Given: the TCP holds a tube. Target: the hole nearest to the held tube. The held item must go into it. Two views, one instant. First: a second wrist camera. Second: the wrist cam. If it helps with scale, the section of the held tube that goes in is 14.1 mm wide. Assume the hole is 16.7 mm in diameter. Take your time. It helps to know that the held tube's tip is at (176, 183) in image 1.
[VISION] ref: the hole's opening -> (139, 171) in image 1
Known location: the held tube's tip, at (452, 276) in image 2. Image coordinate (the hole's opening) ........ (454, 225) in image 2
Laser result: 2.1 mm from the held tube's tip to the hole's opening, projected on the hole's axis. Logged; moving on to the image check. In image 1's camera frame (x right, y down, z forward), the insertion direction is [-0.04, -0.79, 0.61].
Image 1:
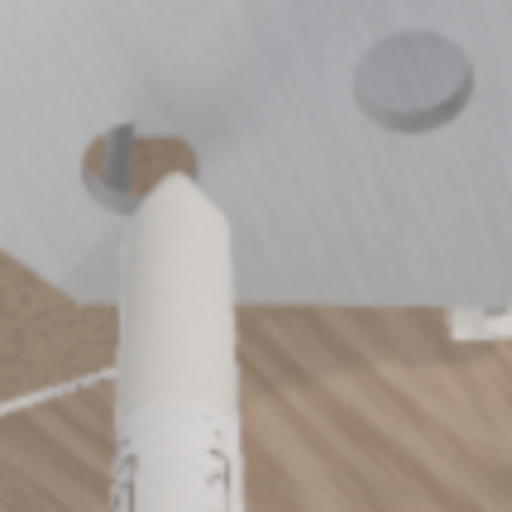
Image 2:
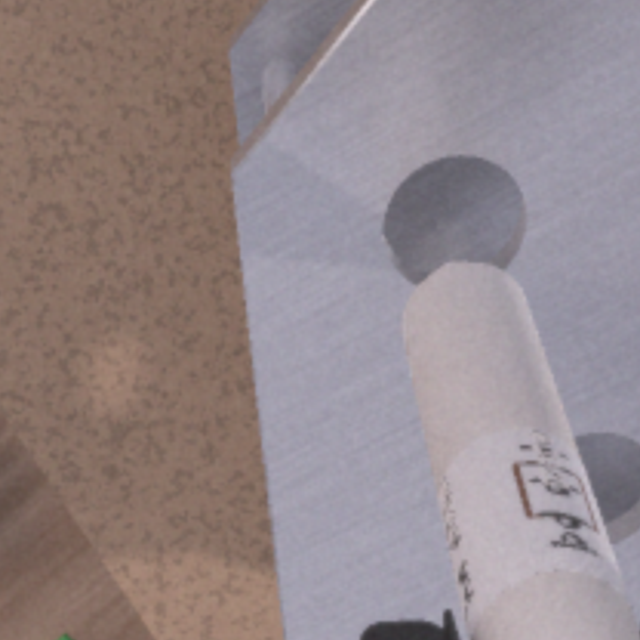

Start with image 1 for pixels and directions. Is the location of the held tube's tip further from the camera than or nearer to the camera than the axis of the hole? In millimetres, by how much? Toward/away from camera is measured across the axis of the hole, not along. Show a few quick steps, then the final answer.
Image 1: tip at (176, 183), hole at (139, 171)
Image 2: tip at (452, 276), hole at (454, 225)
Let g be the gap along the axis, d the offset away from image 1's camera, and s the offset to the right in image 1
s ≈ 5.3 mm
In image 1 it looks 1.4 mm out along the axis: 0.57 g + 0.82 d - 0.02 s = 1.4
In image 2 it looks -1.7 mm across the axis (right is positive): -0.97 d - 0.24 s = -1.7
Solving: g = 2.0 mm, d = 0.4 mm
Answer: further, 0.4 mm
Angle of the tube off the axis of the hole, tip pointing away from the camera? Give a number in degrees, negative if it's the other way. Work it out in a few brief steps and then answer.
If it were straight, the tube would be seen about 35° from end-on
It's seen about 34° from end-on
Its tail end leans 35 - 34 = 1° nearer to the camera, so its tip points further from the camera
Answer: 1
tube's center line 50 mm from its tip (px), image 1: (176, 429)
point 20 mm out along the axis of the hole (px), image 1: (133, 257)
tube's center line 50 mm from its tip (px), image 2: (509, 481)
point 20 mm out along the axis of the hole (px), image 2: (471, 293)
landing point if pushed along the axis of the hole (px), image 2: (450, 269)
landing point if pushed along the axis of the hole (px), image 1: (177, 175)
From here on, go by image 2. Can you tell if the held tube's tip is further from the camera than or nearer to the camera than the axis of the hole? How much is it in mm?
further, 5.1 mm
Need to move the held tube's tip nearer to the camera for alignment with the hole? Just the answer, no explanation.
yes
